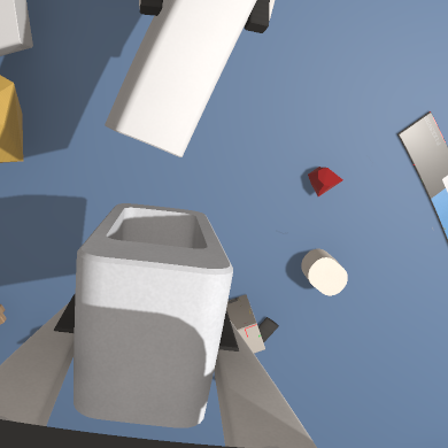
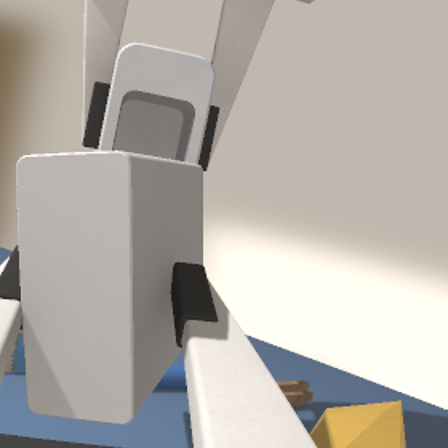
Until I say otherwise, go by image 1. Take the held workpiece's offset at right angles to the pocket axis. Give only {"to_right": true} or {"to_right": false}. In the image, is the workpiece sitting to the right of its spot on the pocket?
{"to_right": false}
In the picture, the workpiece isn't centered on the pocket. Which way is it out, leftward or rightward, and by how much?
Leftward, 10.1 mm
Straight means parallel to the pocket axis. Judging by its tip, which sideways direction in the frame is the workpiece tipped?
Left
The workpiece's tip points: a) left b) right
a
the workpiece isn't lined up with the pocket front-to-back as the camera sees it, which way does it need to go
forward, toward the camera
